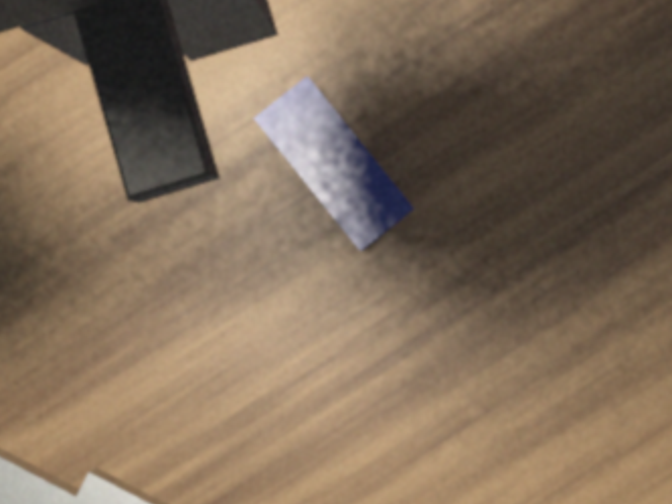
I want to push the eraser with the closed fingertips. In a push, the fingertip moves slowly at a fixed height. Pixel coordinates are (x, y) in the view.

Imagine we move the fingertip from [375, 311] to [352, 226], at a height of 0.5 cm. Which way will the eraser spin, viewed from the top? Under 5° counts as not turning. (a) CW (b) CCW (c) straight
c
